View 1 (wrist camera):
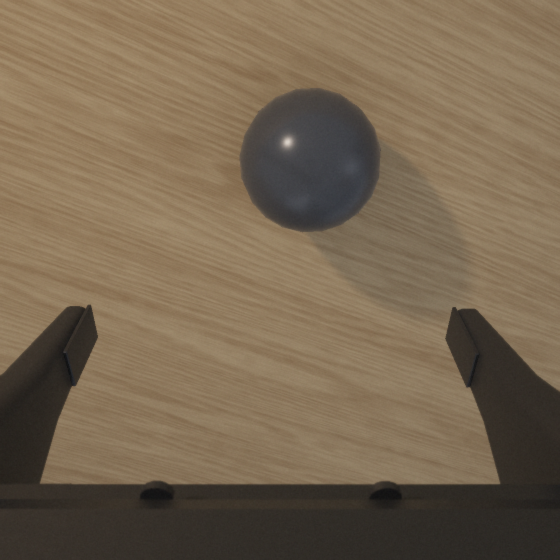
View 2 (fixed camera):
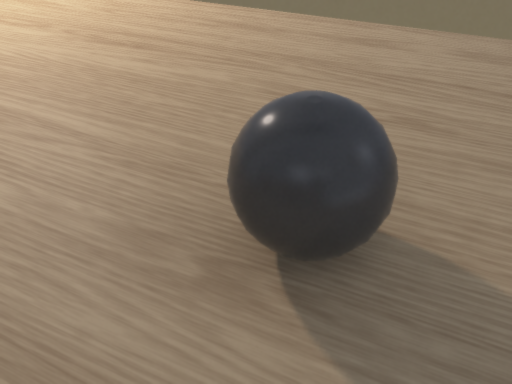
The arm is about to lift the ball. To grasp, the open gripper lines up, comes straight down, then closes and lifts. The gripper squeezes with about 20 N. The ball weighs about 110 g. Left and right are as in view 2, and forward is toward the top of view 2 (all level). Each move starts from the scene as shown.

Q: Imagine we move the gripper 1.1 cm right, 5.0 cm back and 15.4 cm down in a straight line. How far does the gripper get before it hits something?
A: All the way

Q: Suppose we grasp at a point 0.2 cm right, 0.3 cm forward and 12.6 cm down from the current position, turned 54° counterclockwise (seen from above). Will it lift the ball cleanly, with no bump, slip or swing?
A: No.
